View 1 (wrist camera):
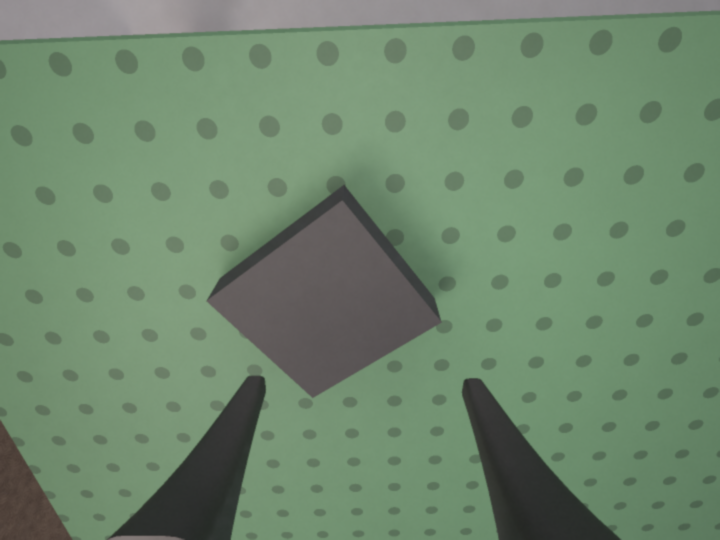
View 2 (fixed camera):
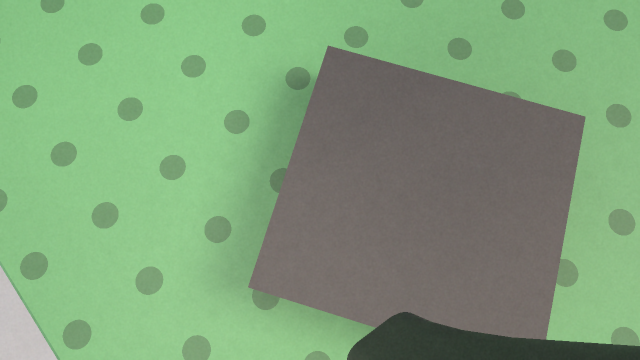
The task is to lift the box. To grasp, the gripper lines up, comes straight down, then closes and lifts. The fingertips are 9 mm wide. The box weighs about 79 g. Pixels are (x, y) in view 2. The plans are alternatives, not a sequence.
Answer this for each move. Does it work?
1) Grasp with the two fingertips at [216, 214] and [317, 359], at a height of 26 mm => No
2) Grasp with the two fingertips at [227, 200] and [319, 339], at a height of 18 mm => No
